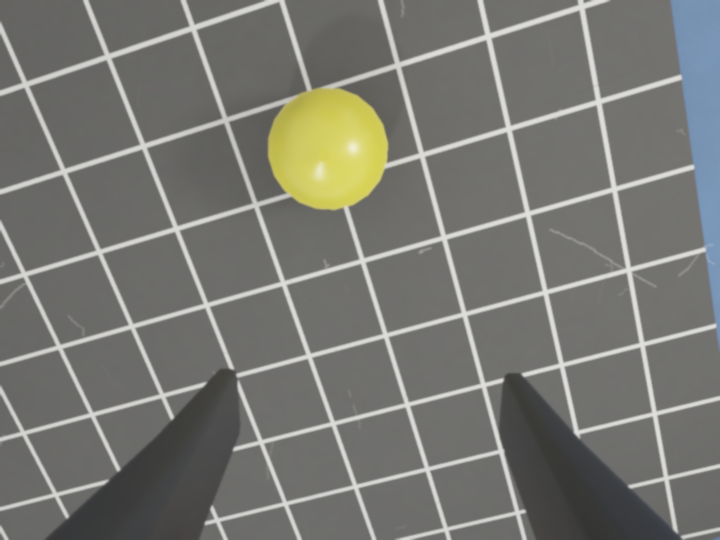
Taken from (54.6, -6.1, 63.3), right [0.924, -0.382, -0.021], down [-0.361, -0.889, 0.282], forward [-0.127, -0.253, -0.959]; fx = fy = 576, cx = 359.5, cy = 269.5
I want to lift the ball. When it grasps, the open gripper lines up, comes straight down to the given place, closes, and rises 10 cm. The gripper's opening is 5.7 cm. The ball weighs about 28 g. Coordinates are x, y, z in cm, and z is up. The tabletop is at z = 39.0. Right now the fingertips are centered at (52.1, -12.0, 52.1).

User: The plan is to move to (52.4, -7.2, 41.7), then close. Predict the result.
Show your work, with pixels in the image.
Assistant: Open fingertips: (252, 151) and (406, 152)
Their height above the table: 2.7 cm
Way in: clear.
The fingers overlap it by 1.8 cm from their tips.
Width at the pads: 4.2 cm
Once gripped, the pads press on it about 10° from head-on.
Weight: about 28 g
Center of mass: (328, 150), 0.1 cm horizontally from the middle of where it's gripped
The pads can hold that.
Answer: It's held firmly, and lifts cleanly.

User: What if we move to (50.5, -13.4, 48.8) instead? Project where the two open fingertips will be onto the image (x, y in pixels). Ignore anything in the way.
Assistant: (236, 404) and (438, 407)

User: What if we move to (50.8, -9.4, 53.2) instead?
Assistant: (102, 342) and (400, 346)
